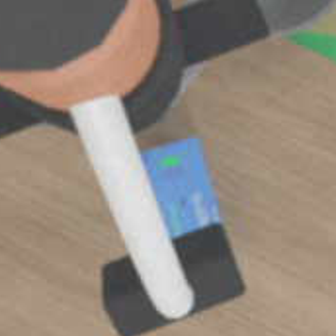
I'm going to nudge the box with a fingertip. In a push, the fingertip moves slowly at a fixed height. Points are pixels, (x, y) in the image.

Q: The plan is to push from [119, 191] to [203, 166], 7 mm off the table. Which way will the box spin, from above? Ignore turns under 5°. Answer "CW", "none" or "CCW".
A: CW
